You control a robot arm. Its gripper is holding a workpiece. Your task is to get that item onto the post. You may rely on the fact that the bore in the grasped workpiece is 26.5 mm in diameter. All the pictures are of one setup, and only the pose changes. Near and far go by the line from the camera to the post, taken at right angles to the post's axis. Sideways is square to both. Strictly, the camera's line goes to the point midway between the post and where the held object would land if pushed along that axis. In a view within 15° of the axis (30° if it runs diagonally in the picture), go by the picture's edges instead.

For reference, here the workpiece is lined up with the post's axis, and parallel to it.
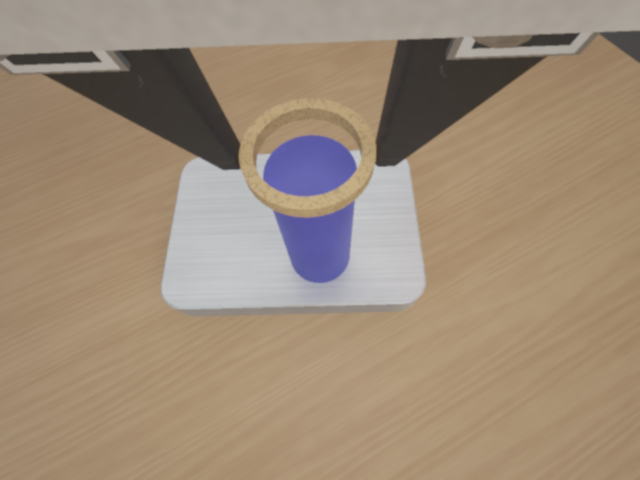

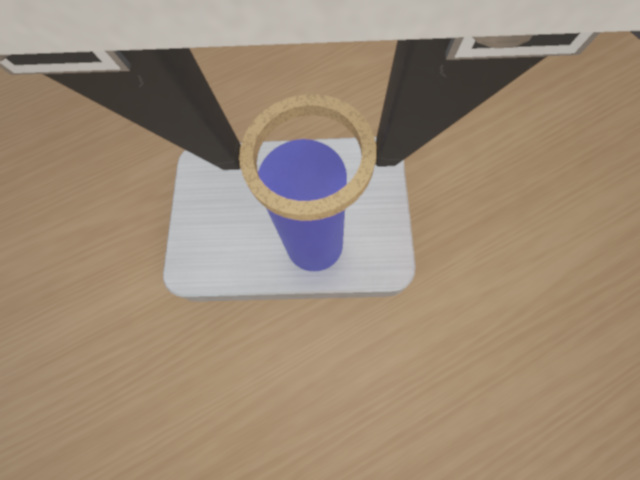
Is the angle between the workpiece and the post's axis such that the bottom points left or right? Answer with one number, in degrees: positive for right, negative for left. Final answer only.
2
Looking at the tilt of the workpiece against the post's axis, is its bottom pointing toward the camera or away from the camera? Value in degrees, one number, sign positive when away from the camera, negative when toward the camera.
1

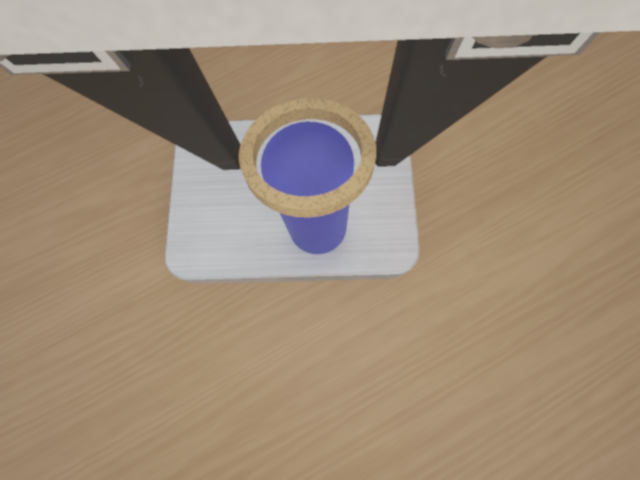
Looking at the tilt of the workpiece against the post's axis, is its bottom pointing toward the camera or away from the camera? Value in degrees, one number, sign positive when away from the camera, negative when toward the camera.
-10

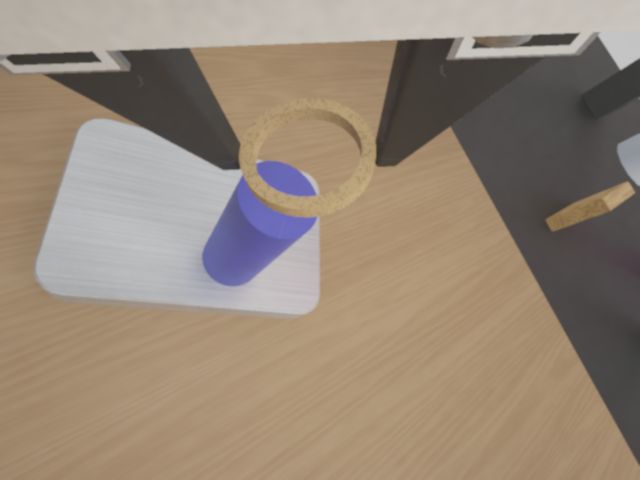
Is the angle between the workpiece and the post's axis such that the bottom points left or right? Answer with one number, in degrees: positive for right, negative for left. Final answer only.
26

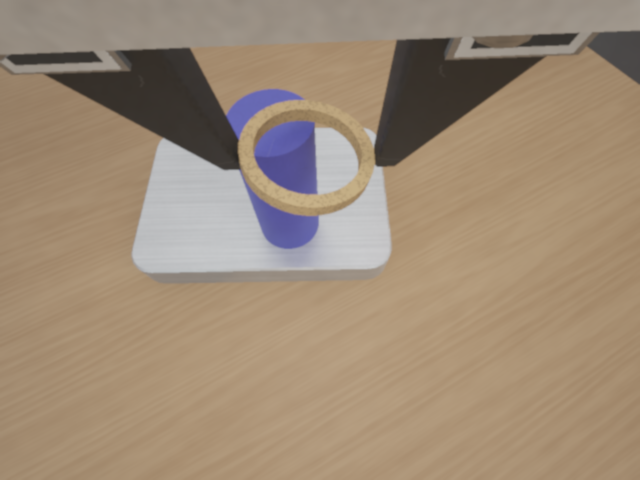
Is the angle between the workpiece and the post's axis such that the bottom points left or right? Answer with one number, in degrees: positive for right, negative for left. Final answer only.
-9

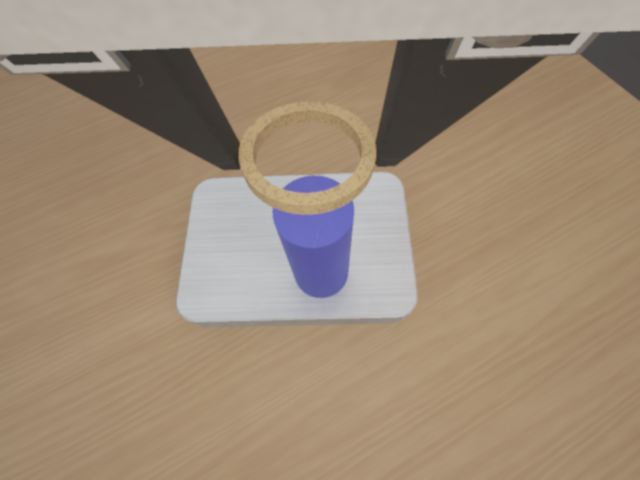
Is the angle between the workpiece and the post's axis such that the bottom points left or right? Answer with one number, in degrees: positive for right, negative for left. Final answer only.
-2
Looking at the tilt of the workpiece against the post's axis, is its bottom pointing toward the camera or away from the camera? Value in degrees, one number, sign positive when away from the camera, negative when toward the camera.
-4

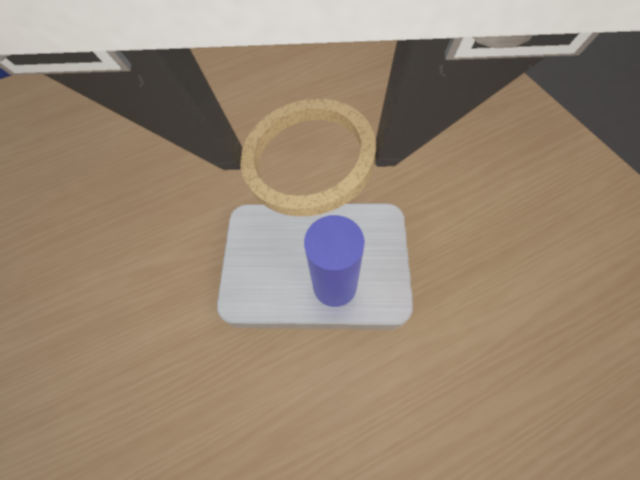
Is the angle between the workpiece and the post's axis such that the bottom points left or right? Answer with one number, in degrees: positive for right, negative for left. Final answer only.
7
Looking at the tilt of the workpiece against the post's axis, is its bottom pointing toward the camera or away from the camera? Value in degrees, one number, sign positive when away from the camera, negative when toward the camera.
-1
